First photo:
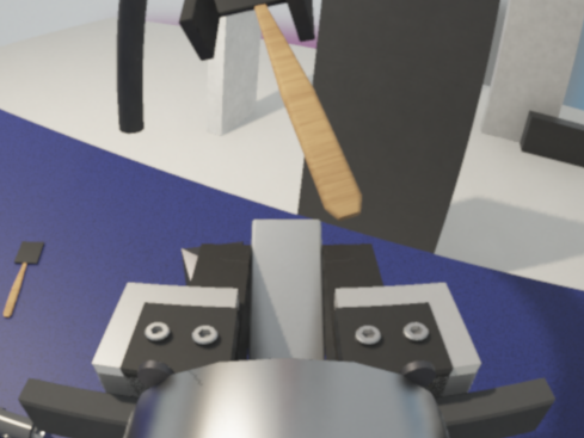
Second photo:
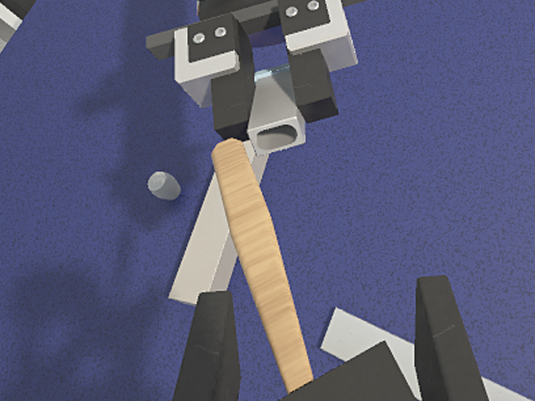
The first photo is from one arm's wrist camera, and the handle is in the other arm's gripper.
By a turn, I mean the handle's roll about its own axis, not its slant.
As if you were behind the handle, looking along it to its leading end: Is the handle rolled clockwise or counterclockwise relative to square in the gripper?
counterclockwise

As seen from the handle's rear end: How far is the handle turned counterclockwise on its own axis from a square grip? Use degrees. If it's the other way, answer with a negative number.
13

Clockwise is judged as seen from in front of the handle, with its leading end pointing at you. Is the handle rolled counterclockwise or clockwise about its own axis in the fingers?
clockwise

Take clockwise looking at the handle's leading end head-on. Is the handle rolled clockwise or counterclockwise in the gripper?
clockwise
